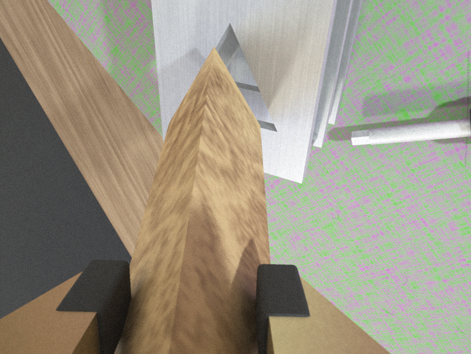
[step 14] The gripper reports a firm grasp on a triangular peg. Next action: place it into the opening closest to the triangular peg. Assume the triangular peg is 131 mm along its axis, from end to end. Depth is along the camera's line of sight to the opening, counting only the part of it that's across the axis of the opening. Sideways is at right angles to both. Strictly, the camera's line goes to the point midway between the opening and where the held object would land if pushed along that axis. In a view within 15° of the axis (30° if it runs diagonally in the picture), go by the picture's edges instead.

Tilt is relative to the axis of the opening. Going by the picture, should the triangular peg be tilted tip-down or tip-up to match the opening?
tip-down
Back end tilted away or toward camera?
toward
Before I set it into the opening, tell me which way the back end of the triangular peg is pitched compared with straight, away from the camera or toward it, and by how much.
Toward the camera by 16°
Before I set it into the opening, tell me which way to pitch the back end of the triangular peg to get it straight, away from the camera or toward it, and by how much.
Away from the camera by 16°
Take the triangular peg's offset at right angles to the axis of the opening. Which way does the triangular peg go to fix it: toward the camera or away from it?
Toward the camera, 1.7 mm.
